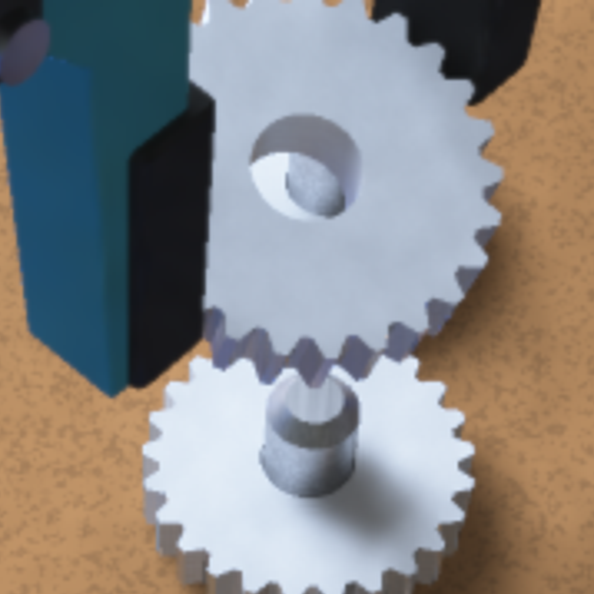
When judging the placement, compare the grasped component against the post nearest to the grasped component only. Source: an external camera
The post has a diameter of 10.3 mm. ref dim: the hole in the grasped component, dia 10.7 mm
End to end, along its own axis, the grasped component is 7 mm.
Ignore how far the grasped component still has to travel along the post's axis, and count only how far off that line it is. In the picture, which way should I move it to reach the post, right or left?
right
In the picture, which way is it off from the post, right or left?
left
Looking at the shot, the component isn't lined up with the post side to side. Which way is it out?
Left
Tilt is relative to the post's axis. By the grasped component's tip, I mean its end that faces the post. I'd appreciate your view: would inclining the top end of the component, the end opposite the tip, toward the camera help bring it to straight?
No
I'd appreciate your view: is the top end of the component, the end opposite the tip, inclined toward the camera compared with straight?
Yes
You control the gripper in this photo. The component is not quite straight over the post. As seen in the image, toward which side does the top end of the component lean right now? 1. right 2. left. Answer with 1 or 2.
1
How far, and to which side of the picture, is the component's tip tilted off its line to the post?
10° to the left
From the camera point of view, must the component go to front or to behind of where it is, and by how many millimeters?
To front, 3 mm
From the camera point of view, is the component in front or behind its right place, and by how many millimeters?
Behind, 3 mm
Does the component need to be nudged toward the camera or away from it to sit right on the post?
Toward it
